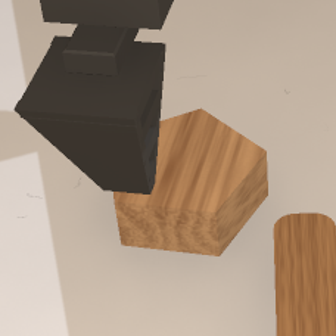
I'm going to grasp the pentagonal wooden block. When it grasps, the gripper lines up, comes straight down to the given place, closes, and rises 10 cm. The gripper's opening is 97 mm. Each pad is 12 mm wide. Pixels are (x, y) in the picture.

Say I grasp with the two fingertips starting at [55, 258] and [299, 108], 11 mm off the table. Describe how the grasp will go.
It's held firmly, and lifts cleanly.
